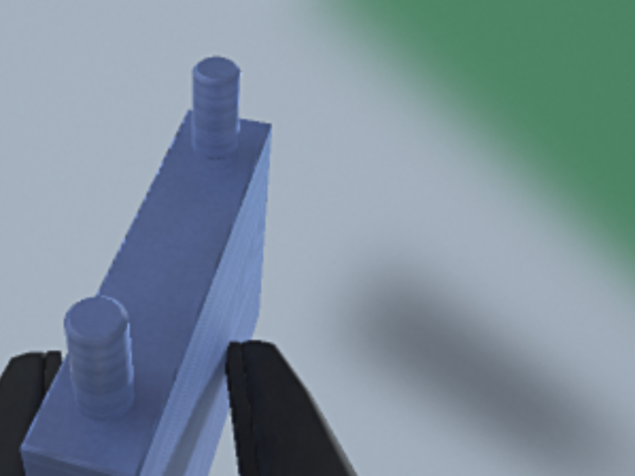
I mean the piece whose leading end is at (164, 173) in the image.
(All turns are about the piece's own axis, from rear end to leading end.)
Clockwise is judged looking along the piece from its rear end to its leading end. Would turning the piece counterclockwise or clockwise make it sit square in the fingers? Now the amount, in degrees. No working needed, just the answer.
21° clockwise

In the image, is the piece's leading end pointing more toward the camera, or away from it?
toward

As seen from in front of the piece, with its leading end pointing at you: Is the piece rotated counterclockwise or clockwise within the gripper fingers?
clockwise
